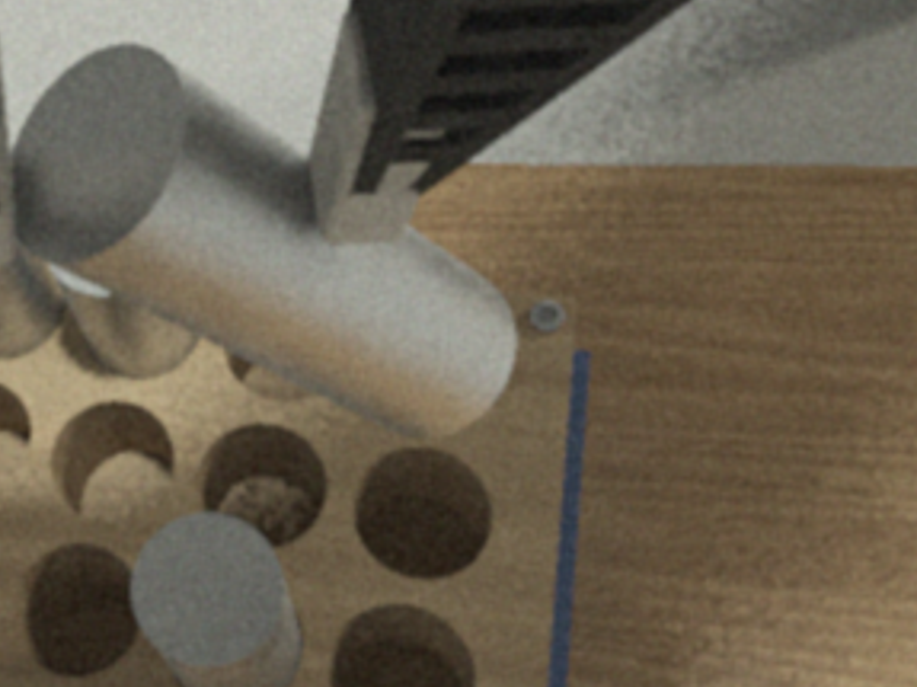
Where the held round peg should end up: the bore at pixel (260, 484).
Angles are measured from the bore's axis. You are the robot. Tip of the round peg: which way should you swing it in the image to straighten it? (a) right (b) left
b

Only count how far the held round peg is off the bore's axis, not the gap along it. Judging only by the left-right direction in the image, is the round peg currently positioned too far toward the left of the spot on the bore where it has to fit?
No

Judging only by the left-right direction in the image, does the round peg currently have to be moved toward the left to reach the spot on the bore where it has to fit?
Yes

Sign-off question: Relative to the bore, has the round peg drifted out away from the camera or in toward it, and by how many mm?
In toward the camera, 10.3 mm
